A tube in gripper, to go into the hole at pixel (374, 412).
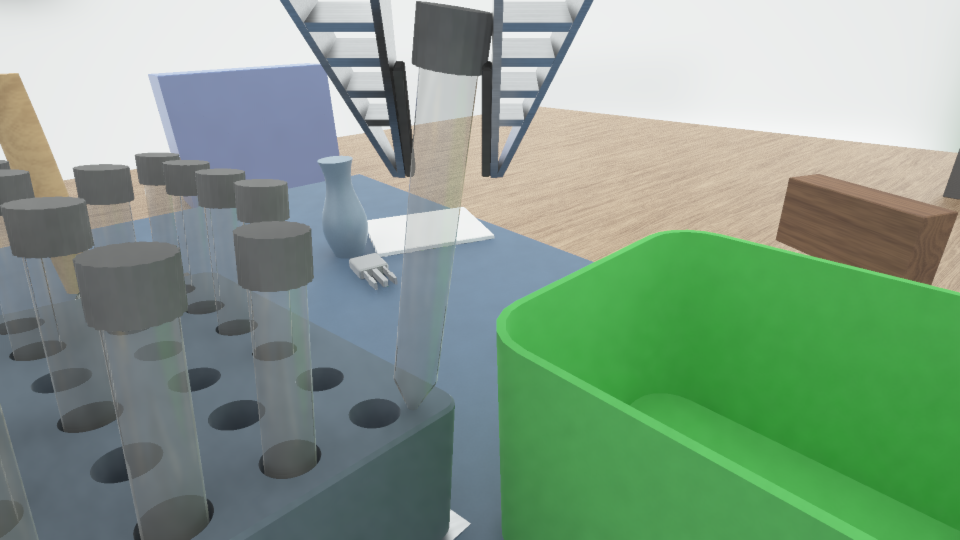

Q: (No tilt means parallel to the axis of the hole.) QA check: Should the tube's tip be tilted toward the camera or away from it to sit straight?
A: The tip should be tilted 11° toward the camera.
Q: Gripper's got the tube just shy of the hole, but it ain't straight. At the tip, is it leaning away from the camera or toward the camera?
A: Away
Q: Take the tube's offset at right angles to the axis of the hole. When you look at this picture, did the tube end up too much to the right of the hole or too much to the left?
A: right
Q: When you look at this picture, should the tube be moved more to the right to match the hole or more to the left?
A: left
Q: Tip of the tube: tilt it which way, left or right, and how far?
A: 4° to the right
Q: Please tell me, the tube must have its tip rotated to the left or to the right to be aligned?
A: To the right.
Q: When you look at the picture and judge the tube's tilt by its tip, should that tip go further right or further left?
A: The tip should go further right.
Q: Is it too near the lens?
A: No
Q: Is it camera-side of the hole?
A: No.
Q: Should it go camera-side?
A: Yes.
